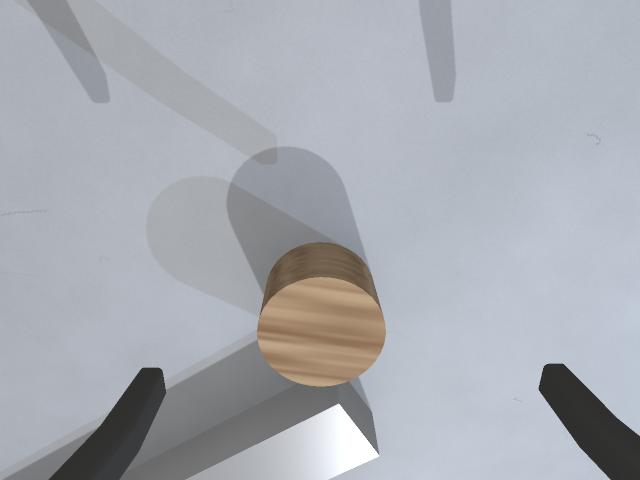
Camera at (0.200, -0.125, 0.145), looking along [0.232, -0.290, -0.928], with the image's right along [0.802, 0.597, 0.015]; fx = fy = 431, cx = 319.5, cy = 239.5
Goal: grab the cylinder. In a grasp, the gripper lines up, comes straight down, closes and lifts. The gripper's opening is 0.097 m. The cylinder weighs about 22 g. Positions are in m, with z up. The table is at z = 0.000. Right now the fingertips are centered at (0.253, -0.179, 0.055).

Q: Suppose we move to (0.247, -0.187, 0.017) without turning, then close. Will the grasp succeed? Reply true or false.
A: true

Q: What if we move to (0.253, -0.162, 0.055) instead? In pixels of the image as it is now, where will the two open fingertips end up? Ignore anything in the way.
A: (200, 334) and (594, 331)

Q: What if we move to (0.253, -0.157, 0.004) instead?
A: (242, 242) and (516, 240)

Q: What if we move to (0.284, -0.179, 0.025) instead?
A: (273, 364) and (558, 361)

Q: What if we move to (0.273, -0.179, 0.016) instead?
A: (250, 331) and (523, 329)

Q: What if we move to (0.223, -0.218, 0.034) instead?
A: (40, 370) and (351, 367)

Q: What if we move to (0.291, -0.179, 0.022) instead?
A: (291, 368) and (567, 365)
